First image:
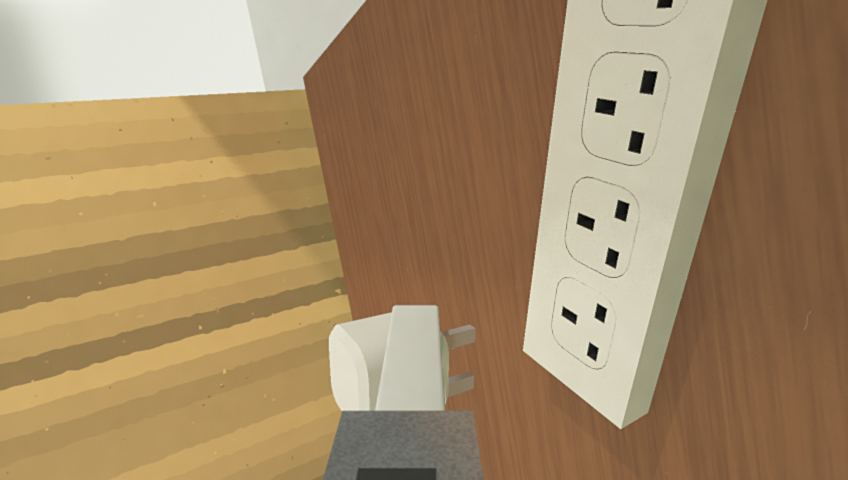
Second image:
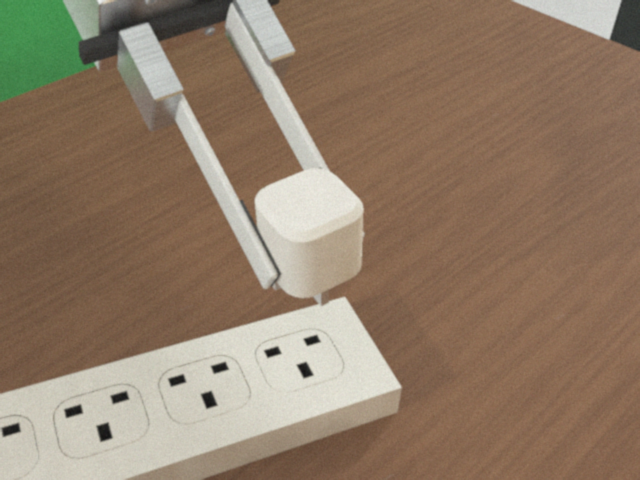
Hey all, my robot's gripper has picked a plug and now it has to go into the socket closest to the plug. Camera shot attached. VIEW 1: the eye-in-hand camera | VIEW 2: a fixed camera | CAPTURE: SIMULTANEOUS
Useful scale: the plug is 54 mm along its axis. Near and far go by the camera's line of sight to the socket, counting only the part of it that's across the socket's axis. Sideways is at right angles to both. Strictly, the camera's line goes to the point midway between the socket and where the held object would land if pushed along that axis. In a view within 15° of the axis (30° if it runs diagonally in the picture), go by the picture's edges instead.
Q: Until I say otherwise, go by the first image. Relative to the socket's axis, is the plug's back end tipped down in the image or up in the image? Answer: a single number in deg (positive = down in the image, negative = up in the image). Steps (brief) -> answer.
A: Tip at (460, 347)
50 mm back along its center line: (353, 377)
If it were straight, that would be at (355, 387)
The difference has a component of 9.6 px up in the image
At about 2.62 px/mm, that's 9.6 / 2.62 = 3.7 mm
Its back end leans asin(3.7 / 50) = 4° that way, so its tip points down in the image
So: -4

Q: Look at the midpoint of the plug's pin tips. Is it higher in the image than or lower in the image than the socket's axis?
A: higher

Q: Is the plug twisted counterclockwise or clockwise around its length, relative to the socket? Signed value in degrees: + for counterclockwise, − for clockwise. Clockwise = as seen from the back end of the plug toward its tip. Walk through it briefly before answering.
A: Across its tip, its midline runs from (459, 375) to (460, 317)
Matched to the socket, that would run from (456, 373) to (463, 320)
So it's rolled about 9° counterclockwise
So: 9

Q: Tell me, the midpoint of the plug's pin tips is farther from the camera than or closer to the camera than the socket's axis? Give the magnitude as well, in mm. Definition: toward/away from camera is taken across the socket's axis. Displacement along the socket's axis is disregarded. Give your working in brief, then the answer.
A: The first image: tip at (460, 347), socket at (580, 322)
The second image: tip at (311, 288), socket at (299, 359)
Let g be the gap along the axis, d the offset away from the first image's camera, and s the offset downward in the first image
s ≈ -9.8 mm
In the first image it looks 51.5 mm out along the axis: 0.73 g + 0.68 d + 0.02 s = 51.5
In the second image it looks 4.1 mm across the axis (right is positive): 0.94 d + 0.35 s = 4.1
Solving: g = 63.4 mm, d = 8.0 mm
So: 8.0 mm farther
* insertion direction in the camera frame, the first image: [0.86, -0.21, 0.47]
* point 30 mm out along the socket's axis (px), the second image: (301, 319)
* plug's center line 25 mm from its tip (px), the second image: (310, 249)
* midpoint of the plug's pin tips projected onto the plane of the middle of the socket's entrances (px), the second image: (306, 378)
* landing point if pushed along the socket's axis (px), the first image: (561, 308)
